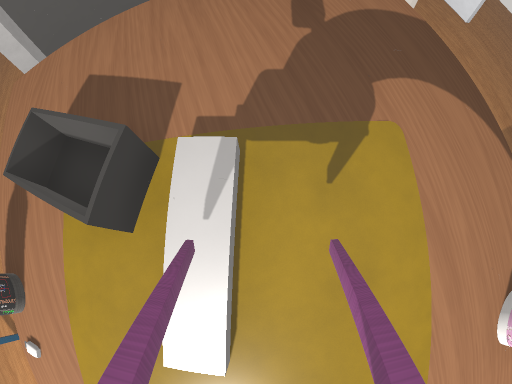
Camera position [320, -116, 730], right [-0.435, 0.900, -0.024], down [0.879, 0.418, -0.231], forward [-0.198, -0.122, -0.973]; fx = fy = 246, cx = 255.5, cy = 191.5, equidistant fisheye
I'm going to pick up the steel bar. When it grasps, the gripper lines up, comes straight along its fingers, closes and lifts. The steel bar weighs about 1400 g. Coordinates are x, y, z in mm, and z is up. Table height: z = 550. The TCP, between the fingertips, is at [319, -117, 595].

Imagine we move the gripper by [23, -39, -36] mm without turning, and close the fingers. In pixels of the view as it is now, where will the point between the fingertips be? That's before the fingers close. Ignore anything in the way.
[197, 251]

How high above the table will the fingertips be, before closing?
9 mm

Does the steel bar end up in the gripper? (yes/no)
yes

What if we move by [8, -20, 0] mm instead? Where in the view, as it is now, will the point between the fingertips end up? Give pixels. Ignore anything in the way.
[222, 243]

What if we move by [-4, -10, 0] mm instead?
[248, 232]
